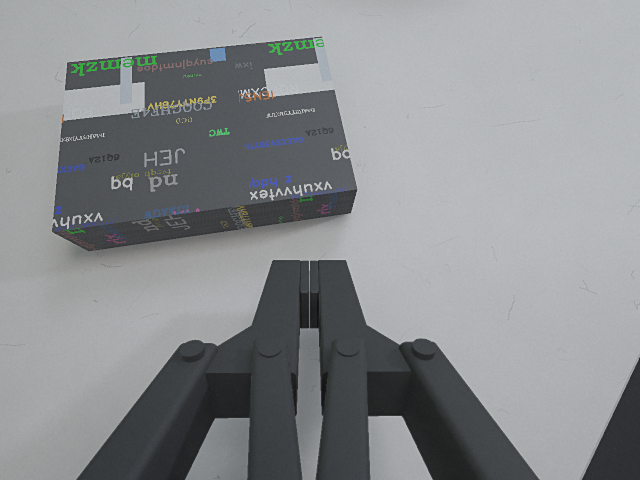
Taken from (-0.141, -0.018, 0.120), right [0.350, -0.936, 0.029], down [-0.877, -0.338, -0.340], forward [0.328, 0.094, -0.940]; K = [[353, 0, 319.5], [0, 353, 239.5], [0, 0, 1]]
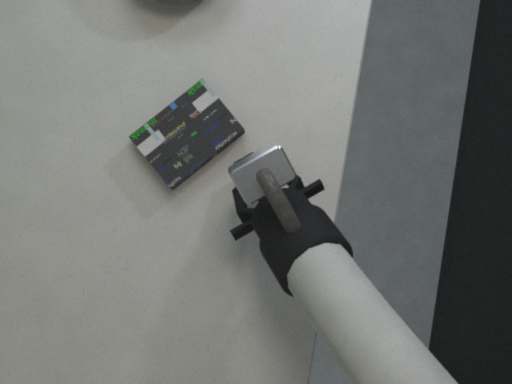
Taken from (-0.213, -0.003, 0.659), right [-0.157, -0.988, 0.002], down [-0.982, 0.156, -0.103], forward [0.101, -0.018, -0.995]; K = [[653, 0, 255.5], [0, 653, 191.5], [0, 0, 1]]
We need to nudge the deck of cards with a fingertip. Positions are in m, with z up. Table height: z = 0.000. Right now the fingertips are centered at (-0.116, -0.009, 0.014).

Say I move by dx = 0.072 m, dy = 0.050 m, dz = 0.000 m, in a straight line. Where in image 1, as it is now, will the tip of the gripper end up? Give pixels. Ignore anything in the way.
(255, 64)

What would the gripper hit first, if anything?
The deck of cards

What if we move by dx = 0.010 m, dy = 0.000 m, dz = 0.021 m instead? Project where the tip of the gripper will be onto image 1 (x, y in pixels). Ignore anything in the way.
(322, 225)

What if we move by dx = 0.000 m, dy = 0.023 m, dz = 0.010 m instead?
(235, 241)

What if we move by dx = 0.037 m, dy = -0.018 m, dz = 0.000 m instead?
(398, 197)
